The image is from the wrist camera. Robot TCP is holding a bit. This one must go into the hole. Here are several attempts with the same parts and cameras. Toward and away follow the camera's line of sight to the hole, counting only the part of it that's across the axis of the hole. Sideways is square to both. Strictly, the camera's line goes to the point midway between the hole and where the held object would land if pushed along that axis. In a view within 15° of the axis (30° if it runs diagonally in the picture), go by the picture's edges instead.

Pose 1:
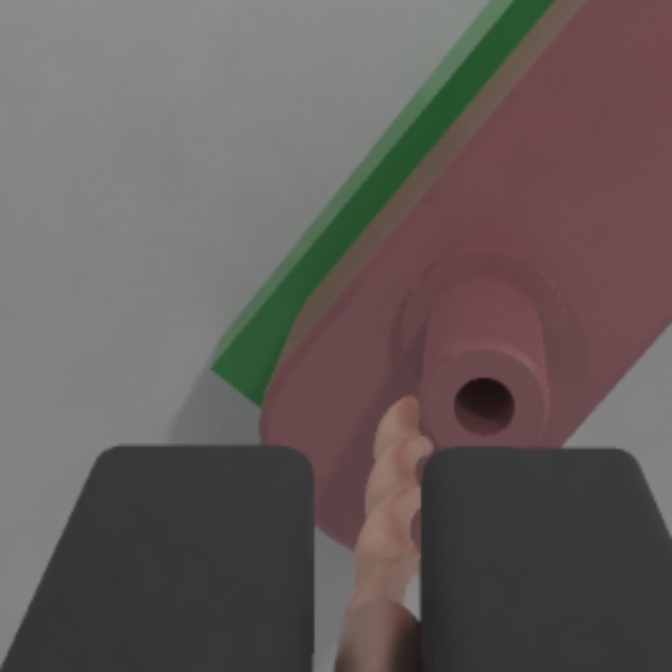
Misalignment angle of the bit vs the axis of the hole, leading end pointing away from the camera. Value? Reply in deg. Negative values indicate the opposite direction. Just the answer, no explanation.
6

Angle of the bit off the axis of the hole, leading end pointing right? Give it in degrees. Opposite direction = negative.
-1

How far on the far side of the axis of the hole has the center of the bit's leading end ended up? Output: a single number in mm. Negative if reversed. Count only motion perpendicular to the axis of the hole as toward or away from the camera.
-1.0

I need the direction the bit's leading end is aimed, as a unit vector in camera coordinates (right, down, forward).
[0.04, -0.04, 1.00]

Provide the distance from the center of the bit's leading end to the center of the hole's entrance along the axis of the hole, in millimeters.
6.1

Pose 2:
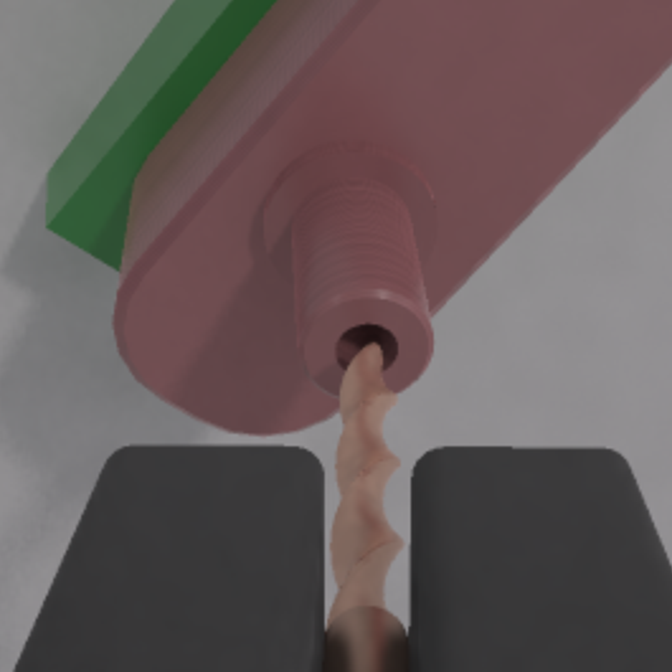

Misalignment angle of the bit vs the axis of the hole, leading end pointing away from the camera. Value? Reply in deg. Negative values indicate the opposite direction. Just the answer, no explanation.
16

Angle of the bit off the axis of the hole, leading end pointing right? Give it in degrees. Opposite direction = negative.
3

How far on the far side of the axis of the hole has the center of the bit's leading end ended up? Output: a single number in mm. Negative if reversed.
-0.1

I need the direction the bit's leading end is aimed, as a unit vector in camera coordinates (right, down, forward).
[-0.02, -0.15, 0.99]

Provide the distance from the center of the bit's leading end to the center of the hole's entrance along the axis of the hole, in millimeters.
2.2

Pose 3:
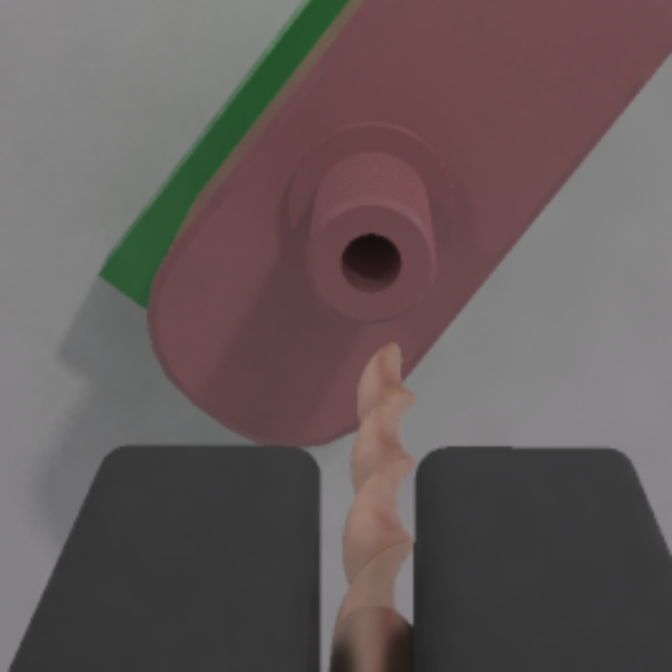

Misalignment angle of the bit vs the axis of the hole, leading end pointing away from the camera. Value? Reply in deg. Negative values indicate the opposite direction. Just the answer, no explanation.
0

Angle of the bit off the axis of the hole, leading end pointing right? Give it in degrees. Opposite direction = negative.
2

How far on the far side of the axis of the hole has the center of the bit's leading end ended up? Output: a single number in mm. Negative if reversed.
4.6

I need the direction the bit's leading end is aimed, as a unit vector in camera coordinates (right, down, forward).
[0.01, -0.15, 0.99]

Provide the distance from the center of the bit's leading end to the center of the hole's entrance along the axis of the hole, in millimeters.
7.1

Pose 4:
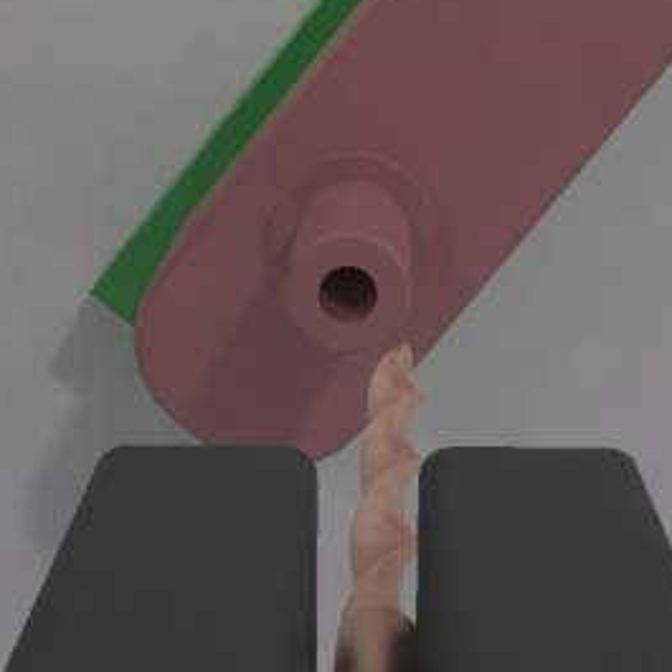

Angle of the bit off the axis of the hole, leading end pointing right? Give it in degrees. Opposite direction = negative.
2

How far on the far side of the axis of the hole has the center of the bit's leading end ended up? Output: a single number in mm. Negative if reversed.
1.8

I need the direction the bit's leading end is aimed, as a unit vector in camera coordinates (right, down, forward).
[0.03, -0.15, 0.99]

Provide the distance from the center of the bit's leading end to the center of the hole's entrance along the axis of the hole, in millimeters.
9.0

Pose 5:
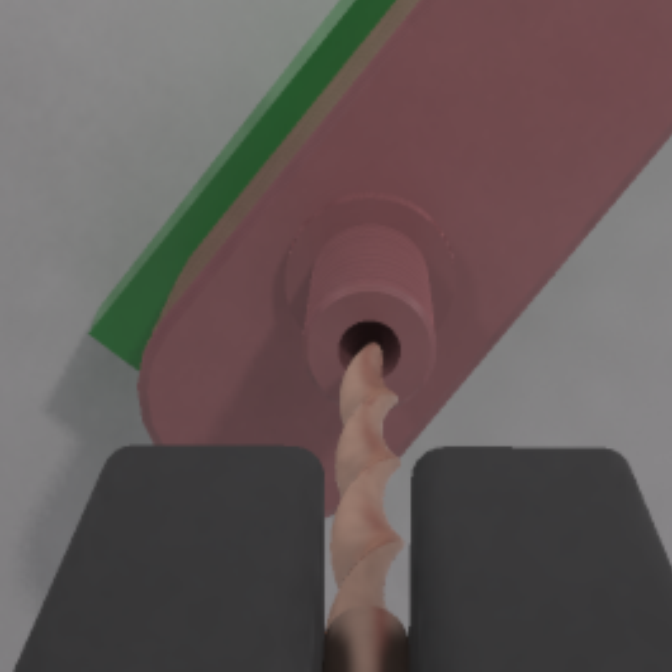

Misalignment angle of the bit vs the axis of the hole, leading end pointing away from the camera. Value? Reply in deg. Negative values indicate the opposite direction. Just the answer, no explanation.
0

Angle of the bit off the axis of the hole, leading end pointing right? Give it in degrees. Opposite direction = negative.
0

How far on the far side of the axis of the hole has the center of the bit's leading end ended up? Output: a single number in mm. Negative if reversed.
0.0

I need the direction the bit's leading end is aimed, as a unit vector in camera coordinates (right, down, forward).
[-0.02, -0.15, 0.99]

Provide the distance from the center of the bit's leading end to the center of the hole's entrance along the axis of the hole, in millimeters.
3.3

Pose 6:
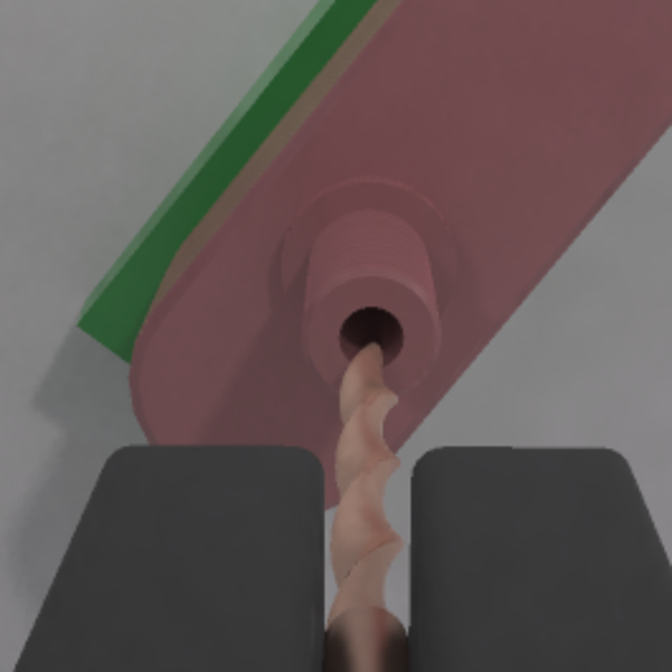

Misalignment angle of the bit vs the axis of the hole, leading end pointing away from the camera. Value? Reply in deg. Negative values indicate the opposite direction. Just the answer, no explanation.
0

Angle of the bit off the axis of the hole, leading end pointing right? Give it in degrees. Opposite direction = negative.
1

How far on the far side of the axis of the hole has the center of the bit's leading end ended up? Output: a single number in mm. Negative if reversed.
1.8

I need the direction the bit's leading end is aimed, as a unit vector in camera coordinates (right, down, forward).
[-0.02, -0.15, 0.99]

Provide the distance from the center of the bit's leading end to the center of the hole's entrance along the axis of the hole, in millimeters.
0.5

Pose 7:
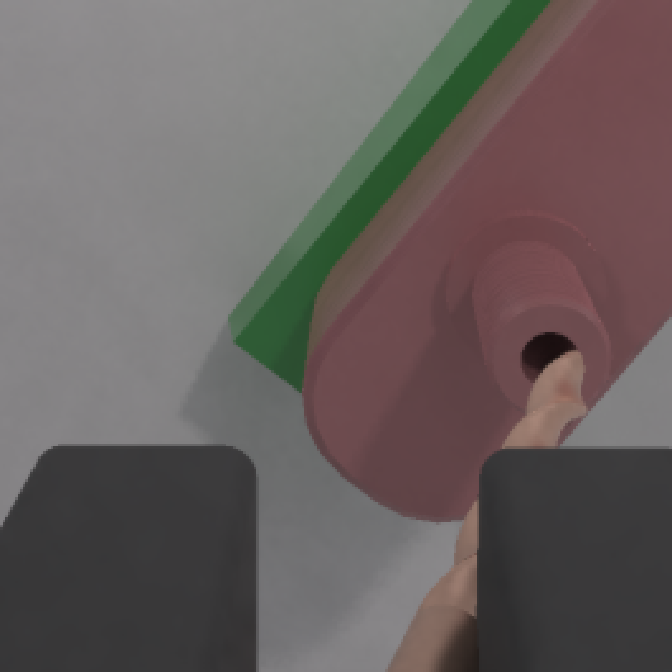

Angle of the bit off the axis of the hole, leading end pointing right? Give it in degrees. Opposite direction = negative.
16

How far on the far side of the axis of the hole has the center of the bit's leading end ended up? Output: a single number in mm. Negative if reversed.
-2.8

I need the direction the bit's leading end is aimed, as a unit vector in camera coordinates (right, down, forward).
[0.28, -0.14, 0.95]

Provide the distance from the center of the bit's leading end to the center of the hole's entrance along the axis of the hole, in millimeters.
10.6

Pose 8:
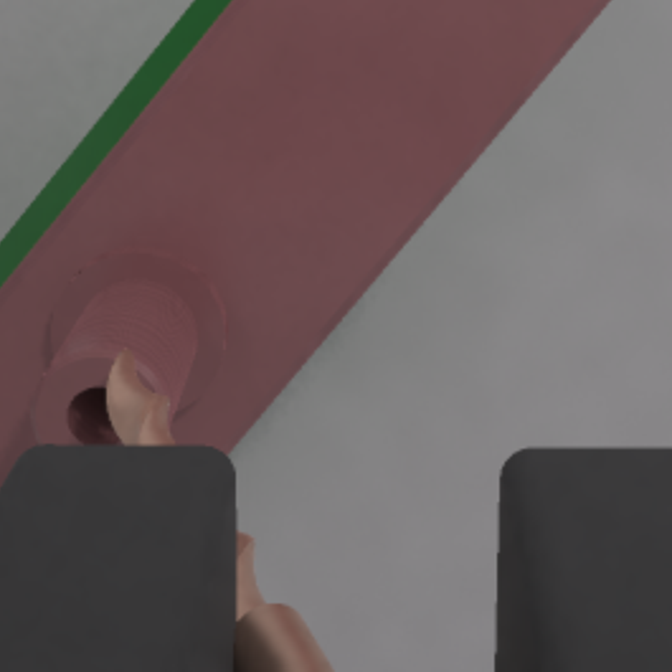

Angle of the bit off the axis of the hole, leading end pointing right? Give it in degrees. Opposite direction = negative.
-19

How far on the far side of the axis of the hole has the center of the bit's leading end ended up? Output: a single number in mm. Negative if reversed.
-4.3

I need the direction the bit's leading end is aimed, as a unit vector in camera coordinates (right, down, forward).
[-0.37, -0.15, 0.92]

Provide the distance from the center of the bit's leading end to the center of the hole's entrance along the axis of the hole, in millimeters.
2.8
